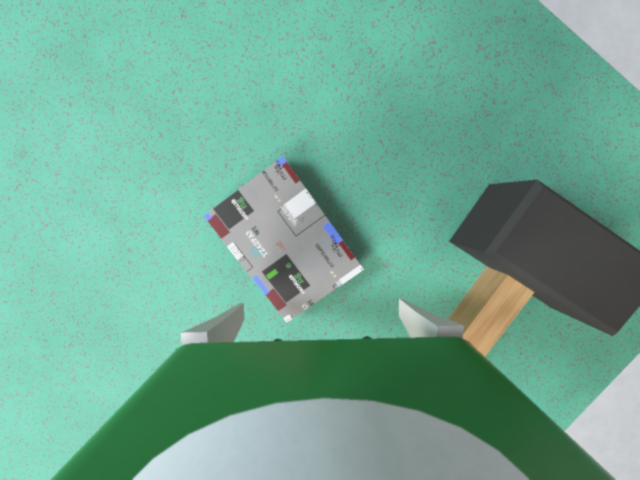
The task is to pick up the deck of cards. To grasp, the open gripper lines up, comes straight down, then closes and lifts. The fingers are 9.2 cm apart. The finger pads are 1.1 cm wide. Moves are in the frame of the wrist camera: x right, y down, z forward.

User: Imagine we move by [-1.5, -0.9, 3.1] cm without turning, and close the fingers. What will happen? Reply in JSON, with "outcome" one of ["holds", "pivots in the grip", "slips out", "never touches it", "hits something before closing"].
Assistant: {"outcome": "slips out"}

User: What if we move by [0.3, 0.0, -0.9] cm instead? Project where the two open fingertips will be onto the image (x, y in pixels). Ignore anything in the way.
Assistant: [245, 315] and [410, 311]

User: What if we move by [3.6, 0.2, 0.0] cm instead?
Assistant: [304, 314] and [459, 310]
